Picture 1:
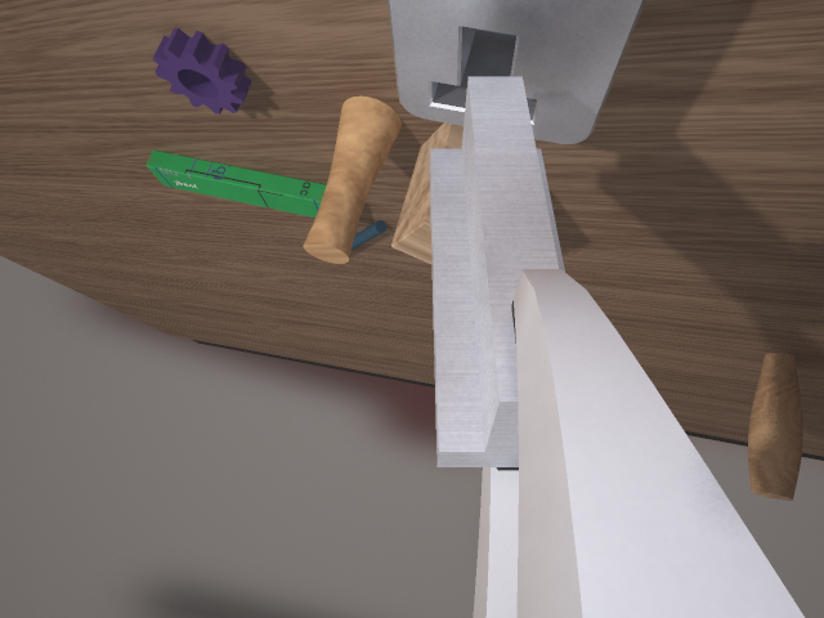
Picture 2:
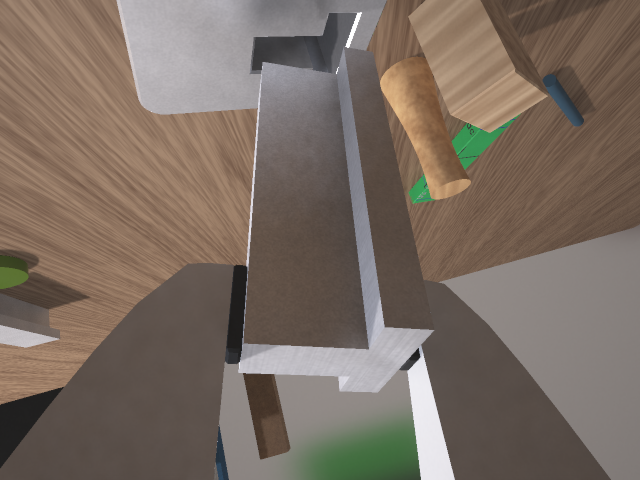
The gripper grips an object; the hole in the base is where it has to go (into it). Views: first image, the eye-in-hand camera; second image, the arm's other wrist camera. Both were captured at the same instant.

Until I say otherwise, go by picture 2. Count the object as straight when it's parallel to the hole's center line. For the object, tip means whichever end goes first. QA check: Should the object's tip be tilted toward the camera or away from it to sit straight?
The tip should be tilted 20.4° toward the camera.

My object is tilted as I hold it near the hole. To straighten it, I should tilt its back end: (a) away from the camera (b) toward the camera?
a

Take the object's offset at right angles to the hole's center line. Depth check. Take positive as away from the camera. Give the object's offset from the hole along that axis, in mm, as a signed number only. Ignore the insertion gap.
-5

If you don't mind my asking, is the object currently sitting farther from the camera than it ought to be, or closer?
closer

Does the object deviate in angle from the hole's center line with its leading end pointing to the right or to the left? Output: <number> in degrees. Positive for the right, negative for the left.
+8.3

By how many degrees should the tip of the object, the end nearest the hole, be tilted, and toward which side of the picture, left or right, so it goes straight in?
8.3° to the left
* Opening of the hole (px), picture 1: (484, 77)
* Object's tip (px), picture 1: (488, 128)
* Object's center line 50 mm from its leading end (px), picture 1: (509, 303)
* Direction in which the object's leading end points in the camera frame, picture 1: [0.00, -0.82, 0.57]
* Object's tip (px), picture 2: (310, 90)
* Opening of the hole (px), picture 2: (300, 54)
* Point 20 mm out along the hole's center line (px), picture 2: (318, 111)
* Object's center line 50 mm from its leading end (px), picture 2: (317, 236)
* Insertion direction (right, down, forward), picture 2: [-0.26, -0.91, 0.32]
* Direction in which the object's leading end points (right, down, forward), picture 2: [-0.04, -0.79, 0.61]
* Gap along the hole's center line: 0.016 m
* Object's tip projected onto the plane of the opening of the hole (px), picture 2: (296, 43)
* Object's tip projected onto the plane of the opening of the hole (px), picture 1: (502, 73)
